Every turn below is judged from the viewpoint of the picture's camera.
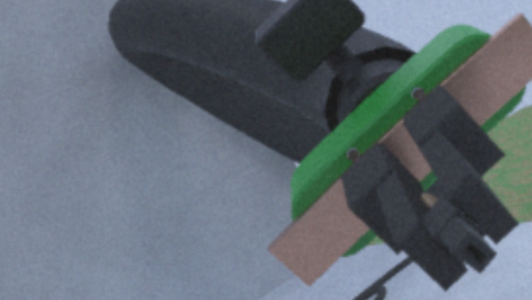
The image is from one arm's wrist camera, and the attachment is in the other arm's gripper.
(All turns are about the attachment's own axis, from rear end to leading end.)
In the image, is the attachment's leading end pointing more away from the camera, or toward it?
toward
